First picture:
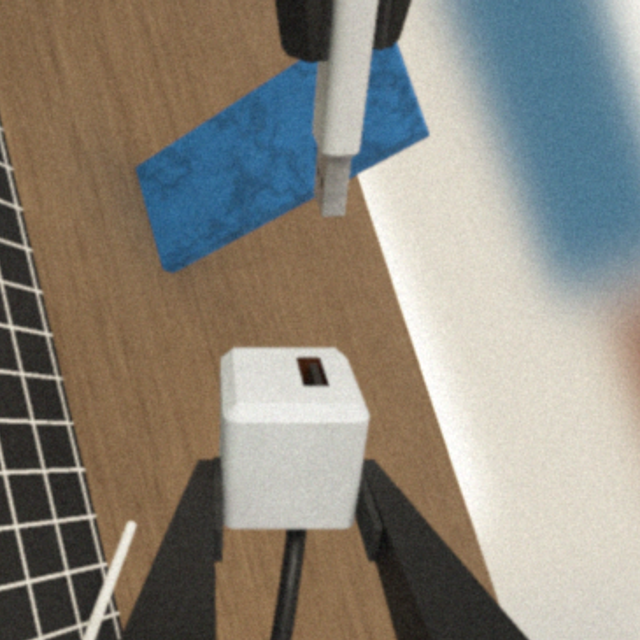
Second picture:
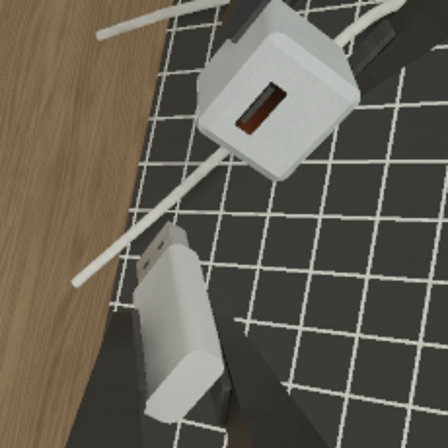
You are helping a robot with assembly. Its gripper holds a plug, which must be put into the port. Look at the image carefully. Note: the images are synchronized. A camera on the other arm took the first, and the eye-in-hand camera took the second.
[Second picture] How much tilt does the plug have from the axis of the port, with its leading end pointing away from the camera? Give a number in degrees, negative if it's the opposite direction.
6

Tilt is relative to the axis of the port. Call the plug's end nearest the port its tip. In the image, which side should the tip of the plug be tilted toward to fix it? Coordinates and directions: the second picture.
Right

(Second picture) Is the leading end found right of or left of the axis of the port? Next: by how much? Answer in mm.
Left, 22 mm

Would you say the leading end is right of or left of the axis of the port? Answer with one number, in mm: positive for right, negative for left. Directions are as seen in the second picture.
-22

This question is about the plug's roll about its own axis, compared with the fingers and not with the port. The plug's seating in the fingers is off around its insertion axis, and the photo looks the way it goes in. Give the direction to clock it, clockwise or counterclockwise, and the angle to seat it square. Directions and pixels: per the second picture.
counterclockwise, 31°

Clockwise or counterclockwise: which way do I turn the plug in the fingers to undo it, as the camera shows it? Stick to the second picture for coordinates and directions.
counterclockwise

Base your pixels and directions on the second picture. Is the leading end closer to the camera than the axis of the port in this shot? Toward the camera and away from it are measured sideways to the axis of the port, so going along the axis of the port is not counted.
No

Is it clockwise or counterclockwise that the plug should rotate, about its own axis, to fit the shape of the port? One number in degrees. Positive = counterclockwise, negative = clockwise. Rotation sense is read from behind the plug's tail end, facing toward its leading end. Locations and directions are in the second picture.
-1
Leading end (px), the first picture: [328, 204]
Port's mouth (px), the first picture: [312, 371]
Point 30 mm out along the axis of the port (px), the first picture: [327, 206]
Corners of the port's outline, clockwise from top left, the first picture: [295, 357], [320, 357], [330, 386], [303, 386]
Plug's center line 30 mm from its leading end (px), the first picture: [345, 36]
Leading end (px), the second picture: [160, 247]
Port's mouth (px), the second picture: [260, 109]
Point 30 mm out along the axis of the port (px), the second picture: [271, 181]
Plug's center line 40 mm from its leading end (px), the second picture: [179, 363]
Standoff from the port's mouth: 24 mm
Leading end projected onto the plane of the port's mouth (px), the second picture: [163, 187]
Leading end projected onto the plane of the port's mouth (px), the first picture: [318, 314]
